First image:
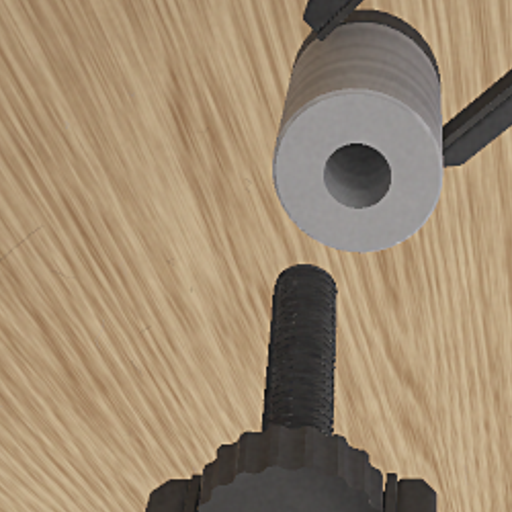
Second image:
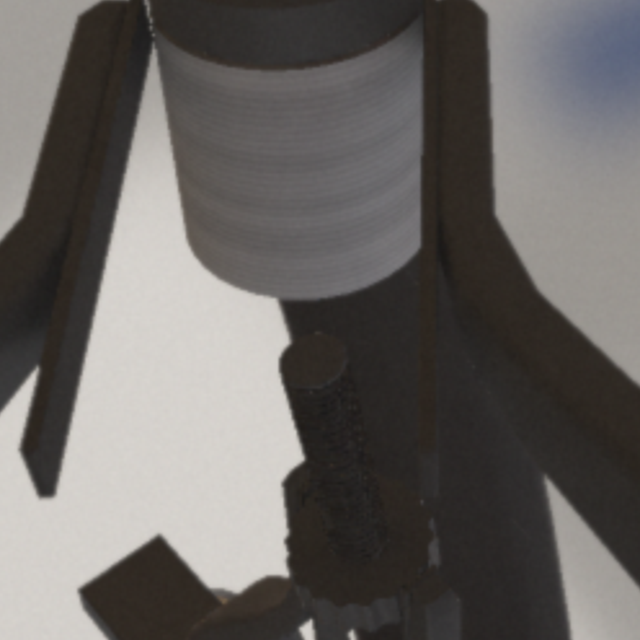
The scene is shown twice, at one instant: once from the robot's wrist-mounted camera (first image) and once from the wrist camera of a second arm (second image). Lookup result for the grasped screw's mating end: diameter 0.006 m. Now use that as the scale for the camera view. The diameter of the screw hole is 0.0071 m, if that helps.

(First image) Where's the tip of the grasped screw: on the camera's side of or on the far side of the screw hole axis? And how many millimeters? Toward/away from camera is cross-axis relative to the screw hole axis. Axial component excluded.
Far side, 2.4 mm
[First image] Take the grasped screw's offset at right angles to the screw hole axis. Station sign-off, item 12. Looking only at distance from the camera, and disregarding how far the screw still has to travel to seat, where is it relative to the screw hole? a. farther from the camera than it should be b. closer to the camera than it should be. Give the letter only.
a
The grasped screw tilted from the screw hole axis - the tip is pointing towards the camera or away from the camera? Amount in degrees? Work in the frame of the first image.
Towards, 6°
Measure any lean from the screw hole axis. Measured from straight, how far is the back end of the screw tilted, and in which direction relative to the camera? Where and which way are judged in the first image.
6°, away from the camera
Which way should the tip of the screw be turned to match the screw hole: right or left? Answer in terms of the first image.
Right
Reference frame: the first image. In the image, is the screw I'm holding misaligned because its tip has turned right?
No
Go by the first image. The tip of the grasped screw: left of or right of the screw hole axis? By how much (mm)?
Left, 3.7 mm
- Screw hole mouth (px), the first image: (357,176)
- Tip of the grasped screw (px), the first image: (305,288)
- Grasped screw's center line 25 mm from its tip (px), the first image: (294,484)
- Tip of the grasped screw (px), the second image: (312,358)
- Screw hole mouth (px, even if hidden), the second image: (309,215)
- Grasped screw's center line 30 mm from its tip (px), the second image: (365,562)
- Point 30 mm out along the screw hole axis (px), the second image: (333,482)
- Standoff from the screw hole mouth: 19.3 mm
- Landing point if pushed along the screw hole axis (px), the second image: (294,178)
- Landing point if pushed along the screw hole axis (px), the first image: (319,192)
